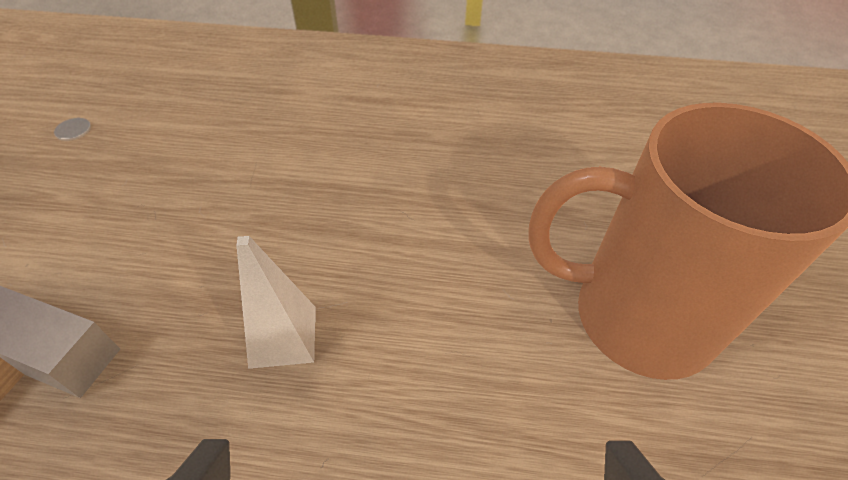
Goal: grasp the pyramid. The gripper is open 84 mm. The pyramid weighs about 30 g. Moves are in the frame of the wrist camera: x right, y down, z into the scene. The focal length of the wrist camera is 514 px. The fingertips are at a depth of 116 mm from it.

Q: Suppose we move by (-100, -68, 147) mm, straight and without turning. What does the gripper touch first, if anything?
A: The pyramid

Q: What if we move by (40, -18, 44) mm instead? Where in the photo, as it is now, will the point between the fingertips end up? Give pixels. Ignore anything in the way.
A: (549, 341)
